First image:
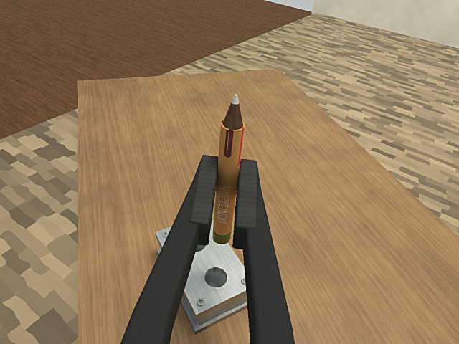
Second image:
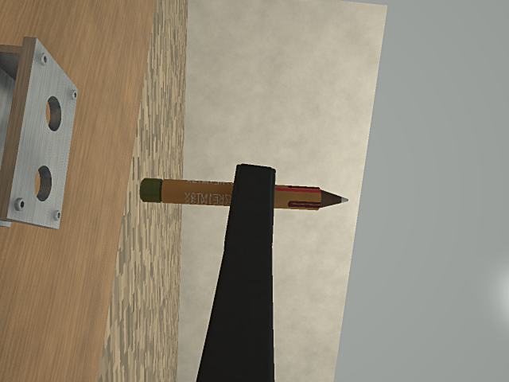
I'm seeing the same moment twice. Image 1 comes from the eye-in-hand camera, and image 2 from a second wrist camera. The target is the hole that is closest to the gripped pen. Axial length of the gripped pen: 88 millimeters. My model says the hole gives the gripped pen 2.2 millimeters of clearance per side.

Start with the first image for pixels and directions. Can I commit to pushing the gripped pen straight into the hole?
Yes. It's lined up and straight, so slide it straight in.
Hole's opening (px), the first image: (215, 277)
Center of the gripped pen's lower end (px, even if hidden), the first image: (221, 238)
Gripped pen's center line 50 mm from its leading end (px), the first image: (228, 169)
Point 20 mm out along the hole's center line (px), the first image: (217, 258)
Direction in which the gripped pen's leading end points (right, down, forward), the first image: [-0.08, 0.77, 0.64]
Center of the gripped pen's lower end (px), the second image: (141, 189)
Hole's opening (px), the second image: (43, 183)
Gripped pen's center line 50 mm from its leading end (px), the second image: (262, 195)
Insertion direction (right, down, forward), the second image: [-0.99, -0.05, -0.09]
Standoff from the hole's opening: 38.4 mm
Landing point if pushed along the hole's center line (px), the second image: (44, 184)
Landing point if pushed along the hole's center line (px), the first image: (217, 277)
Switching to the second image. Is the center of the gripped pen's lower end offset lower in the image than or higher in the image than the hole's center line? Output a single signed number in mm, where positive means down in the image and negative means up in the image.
+0.5
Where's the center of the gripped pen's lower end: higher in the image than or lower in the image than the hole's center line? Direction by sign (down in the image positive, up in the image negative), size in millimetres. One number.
+0.5
